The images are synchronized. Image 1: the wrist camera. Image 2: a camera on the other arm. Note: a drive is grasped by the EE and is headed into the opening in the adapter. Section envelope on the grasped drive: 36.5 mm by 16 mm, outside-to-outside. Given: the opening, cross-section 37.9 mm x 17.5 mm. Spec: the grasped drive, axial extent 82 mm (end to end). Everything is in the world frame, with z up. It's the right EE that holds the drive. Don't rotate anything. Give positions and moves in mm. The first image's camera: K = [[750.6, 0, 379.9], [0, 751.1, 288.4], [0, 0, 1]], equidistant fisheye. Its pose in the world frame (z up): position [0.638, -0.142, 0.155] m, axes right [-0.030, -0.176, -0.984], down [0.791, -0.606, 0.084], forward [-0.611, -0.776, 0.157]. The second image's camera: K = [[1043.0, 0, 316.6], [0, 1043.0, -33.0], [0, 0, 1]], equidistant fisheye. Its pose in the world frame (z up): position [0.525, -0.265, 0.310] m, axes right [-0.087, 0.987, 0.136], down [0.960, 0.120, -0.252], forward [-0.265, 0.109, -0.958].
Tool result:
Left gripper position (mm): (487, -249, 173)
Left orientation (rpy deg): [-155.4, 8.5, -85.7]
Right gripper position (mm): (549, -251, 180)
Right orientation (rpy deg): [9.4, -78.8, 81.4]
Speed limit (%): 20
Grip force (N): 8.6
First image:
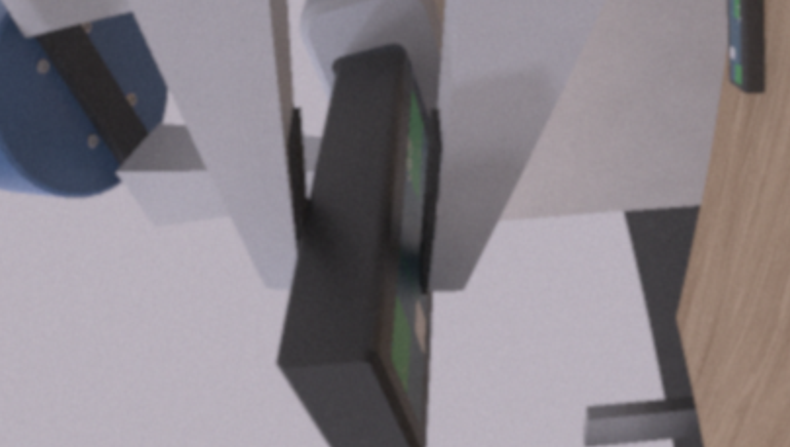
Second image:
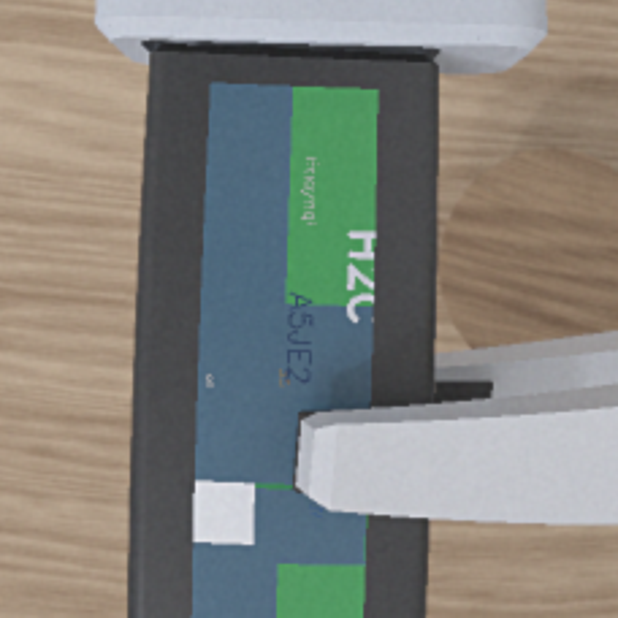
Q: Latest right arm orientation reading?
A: [9.4, -78.8, 81.4]
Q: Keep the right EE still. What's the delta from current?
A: (0, 0, 0)
